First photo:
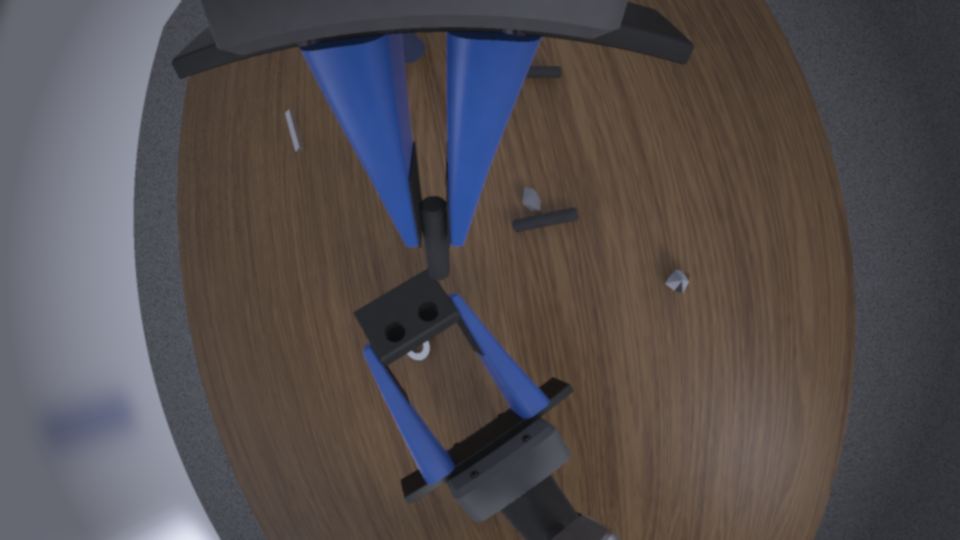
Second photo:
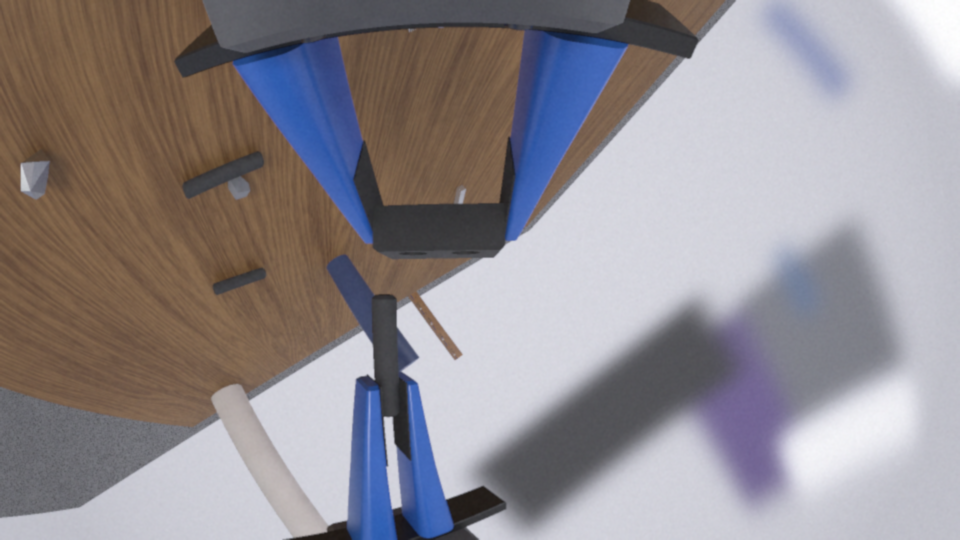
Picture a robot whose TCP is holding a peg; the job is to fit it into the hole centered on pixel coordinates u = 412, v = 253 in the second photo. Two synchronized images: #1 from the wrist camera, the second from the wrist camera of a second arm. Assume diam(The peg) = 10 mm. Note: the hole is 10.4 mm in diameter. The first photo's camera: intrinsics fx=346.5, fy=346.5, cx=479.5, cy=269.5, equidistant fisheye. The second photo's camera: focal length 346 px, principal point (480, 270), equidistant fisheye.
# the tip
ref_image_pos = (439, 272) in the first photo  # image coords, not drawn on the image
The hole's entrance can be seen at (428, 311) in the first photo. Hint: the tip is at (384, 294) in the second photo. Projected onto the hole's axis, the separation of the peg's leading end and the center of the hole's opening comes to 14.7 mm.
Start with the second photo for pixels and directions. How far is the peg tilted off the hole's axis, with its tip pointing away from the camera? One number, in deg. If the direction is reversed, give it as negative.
-4
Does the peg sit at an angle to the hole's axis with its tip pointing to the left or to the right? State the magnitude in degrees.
1 degree right
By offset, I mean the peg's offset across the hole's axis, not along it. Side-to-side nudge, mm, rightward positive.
11 mm
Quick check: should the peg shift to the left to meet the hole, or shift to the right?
It should shift to the right.
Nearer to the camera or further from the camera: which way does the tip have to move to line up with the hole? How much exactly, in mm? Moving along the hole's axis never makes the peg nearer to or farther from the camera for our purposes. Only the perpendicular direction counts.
11 mm nearer
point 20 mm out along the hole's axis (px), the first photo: (425, 297)
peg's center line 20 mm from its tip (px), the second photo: (385, 345)
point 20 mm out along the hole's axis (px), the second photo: (413, 309)
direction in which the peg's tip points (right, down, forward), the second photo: [0.01, -1.00, -0.01]
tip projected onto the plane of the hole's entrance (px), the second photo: (384, 256)
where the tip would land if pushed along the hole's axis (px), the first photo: (440, 284)
